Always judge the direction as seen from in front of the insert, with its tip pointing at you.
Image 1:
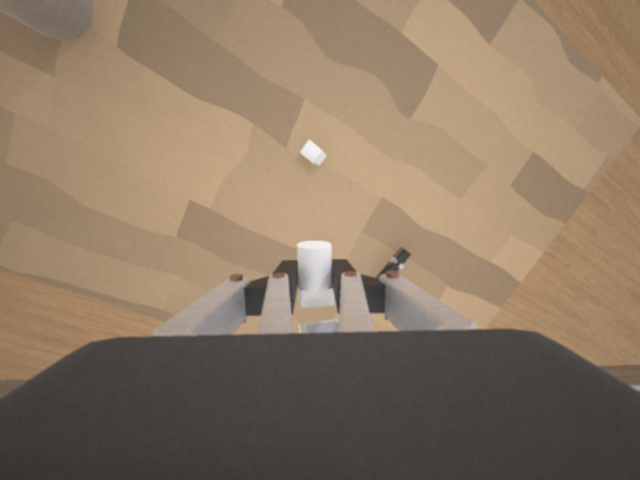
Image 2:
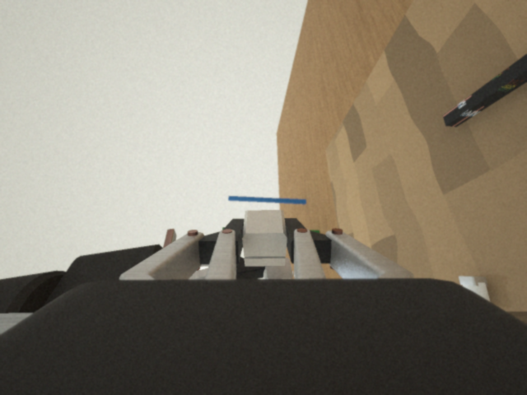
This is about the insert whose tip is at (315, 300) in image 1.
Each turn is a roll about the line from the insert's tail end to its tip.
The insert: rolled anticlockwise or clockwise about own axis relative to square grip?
Clockwise
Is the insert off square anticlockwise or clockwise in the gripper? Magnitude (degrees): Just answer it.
8 degrees clockwise
